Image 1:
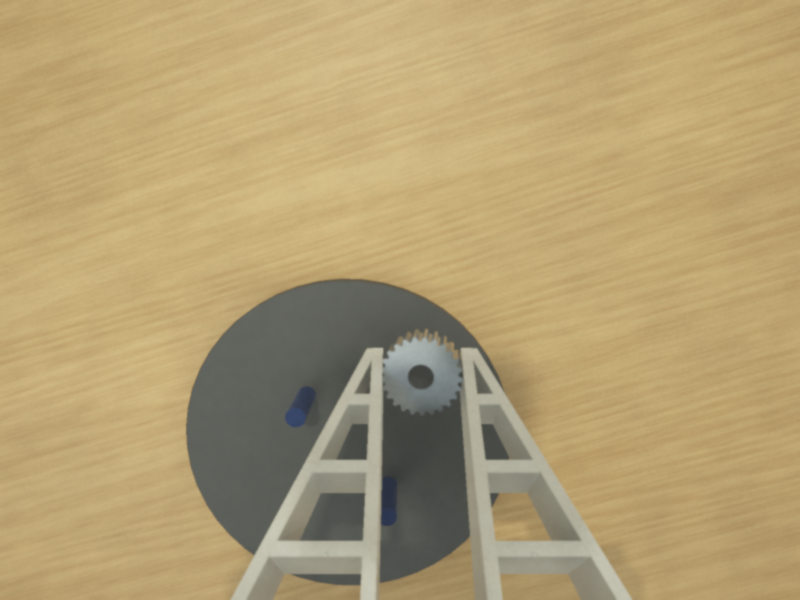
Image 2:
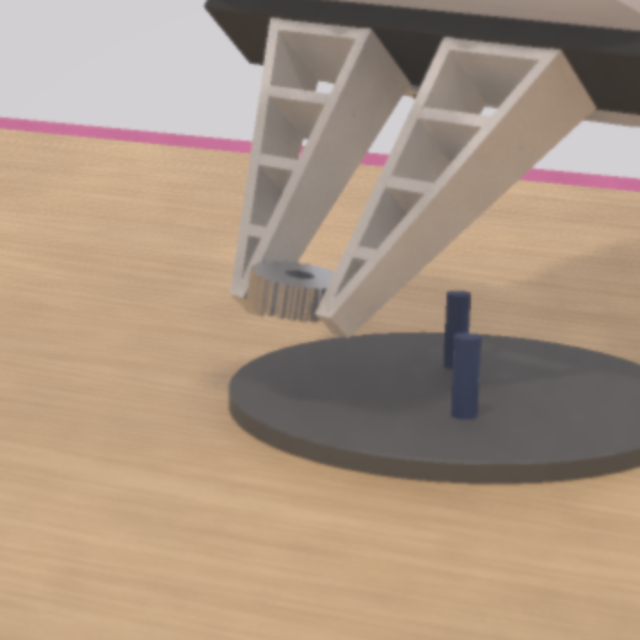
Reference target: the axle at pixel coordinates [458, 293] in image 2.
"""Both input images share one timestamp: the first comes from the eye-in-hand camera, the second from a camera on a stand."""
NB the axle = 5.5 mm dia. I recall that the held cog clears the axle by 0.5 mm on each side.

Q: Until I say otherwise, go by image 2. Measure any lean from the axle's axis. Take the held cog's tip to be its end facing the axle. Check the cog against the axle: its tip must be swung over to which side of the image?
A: Right
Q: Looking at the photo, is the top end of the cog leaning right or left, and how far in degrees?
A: Right, 6.7°
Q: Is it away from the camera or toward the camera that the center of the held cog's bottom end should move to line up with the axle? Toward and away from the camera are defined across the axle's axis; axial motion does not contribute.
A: Away
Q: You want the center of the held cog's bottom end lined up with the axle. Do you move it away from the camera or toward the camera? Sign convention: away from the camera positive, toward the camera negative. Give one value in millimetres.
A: 28.2
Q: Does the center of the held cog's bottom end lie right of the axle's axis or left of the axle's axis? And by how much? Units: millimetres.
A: Left, 34.8 mm
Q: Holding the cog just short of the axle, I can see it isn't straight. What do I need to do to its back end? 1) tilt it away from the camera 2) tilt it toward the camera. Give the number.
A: 1
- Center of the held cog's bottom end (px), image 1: [422, 366]
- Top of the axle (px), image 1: [386, 517]
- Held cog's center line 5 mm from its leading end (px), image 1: [421, 374]
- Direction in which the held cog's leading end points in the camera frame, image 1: [0.11, -0.22, 0.97]
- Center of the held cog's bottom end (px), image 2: [294, 307]
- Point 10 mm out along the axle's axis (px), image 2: [461, 248]
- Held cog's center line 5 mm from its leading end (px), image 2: [298, 284]
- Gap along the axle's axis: 2.3 mm
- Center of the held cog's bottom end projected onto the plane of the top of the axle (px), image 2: [294, 318]
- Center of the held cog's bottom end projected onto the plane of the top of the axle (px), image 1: [422, 364]
